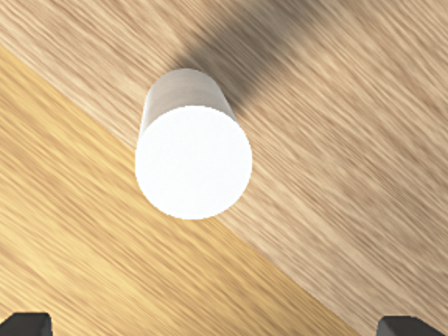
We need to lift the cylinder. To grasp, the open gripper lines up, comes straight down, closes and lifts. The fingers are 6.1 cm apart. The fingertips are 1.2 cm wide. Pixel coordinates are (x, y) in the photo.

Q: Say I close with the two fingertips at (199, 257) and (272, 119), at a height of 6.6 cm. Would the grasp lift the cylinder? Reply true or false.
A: false
